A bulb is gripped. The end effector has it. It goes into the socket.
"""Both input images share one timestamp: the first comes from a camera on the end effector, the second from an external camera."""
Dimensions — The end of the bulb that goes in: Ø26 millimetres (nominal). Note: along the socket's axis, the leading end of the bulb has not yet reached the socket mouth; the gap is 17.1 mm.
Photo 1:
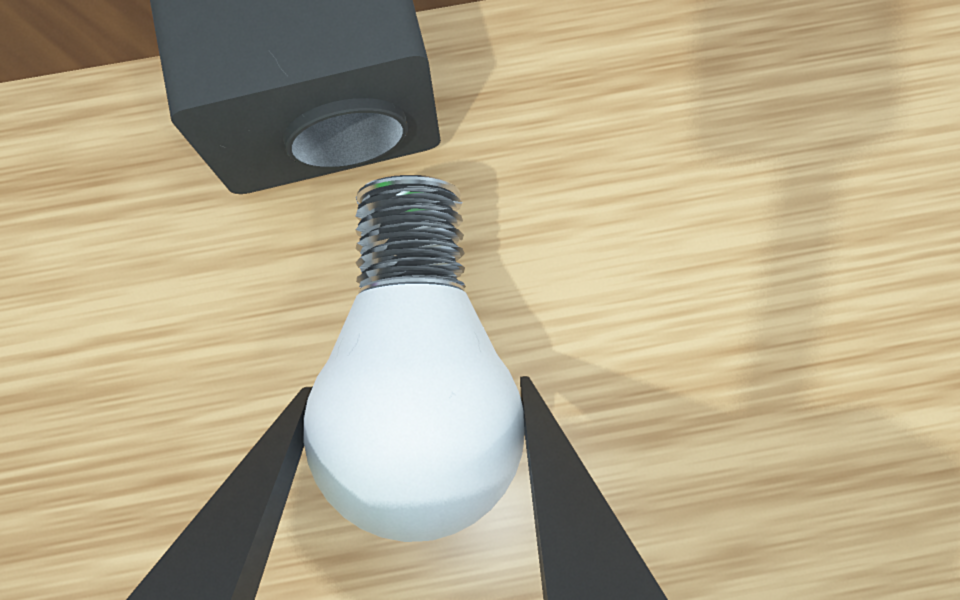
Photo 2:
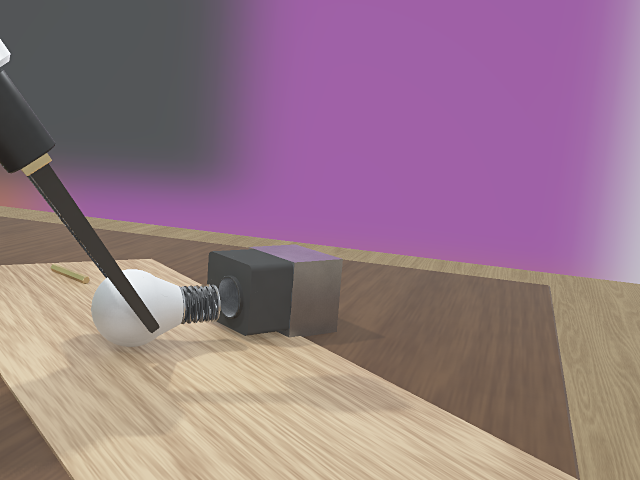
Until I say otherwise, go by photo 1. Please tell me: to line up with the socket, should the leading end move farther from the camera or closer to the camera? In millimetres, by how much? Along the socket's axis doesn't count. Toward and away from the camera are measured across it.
Farther, 1 mm
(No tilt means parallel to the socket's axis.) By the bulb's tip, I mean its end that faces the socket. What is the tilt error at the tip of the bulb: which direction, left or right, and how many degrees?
Right, 11.4°
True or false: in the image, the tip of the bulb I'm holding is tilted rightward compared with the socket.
True
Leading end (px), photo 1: [408, 192]
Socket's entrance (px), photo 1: [347, 141]
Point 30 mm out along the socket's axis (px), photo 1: [373, 254]
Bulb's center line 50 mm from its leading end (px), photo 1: [414, 399]
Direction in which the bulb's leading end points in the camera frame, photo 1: [-0.05, -0.97, 0.23]
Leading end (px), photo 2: [215, 303]
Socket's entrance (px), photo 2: [228, 297]
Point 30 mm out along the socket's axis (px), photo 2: [190, 301]
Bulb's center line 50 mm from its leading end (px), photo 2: [141, 307]
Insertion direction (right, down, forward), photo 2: [0.79, -0.04, 0.62]
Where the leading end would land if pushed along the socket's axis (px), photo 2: [236, 300]
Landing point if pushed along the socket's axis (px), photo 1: [393, 129]
